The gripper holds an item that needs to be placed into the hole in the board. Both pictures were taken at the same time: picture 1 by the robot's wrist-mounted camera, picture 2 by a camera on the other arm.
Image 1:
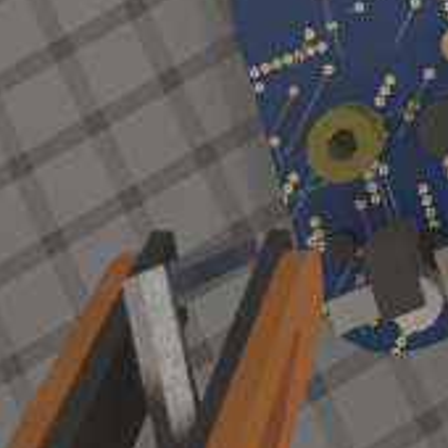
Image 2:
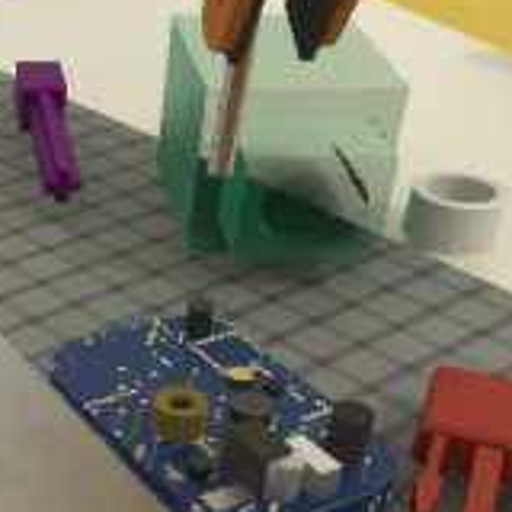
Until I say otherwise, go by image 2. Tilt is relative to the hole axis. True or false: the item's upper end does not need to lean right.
true

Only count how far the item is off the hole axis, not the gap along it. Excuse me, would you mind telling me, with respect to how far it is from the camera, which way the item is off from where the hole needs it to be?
Too near the camera

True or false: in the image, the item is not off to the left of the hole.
True

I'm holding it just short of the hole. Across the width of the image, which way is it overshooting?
To the right.

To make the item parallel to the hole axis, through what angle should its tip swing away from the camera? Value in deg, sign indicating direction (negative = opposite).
13

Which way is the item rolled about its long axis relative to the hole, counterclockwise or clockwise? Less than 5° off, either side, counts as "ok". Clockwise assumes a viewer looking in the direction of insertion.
ok

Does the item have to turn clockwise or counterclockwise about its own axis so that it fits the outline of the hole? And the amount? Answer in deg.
0°
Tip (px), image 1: (242, 253)
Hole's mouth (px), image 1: (341, 145)
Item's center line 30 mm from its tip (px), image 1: (169, 287)
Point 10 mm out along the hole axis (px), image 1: (321, 163)
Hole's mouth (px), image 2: (180, 401)
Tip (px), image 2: (219, 175)
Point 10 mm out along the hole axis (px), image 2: (187, 351)
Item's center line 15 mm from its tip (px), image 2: (237, 71)
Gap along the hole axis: 41.8 mm
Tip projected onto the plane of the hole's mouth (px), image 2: (186, 406)
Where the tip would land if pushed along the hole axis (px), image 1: (344, 158)
